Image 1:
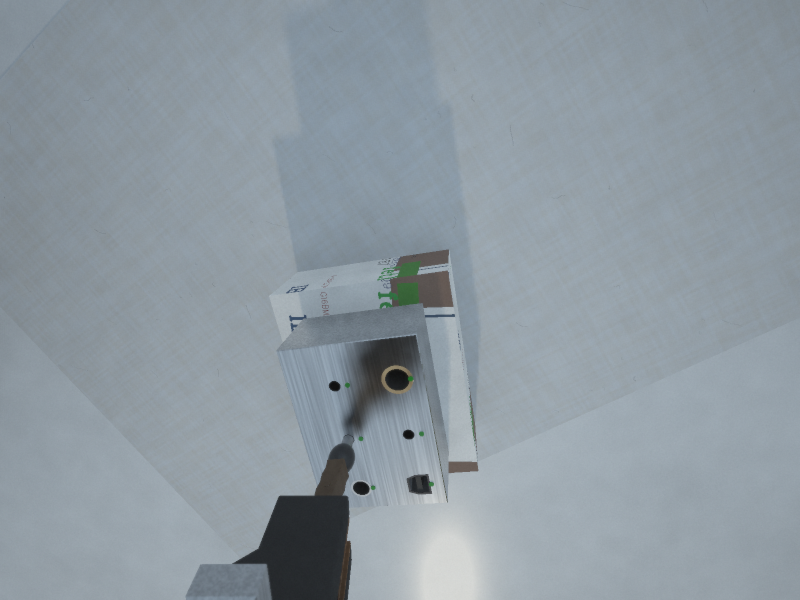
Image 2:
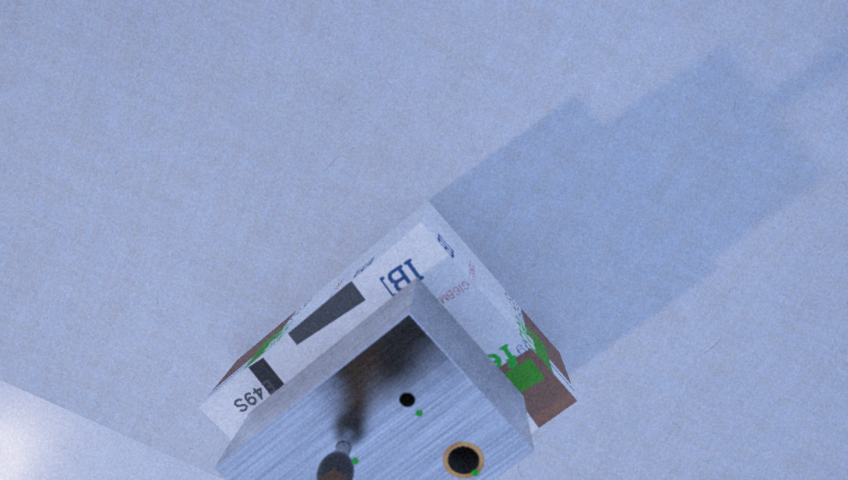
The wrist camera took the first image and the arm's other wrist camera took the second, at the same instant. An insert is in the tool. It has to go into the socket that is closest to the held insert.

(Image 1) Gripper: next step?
It's lined up and straight, so push it straight in.

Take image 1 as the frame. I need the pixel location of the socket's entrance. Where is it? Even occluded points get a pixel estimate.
(348, 439)

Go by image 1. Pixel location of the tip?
(348, 439)

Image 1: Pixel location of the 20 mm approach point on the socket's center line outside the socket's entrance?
(335, 475)

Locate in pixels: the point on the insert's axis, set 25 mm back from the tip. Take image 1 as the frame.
(332, 485)

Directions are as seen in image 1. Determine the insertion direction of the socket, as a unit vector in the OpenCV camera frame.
[0.12, -0.34, 0.93]

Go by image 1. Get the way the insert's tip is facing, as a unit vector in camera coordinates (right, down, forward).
[0.12, -0.34, 0.93]

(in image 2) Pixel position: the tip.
(343, 448)

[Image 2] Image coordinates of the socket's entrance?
(343, 448)

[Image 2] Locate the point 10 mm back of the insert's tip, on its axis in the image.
(336, 469)

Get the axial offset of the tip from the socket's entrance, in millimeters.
0.2 mm

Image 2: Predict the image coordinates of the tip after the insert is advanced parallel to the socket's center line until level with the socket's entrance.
(343, 448)

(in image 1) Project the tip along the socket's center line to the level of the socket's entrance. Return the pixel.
(348, 439)

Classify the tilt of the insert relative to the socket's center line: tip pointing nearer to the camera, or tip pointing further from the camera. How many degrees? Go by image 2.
0°

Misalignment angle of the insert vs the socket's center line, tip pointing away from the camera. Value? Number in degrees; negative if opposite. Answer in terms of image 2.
0
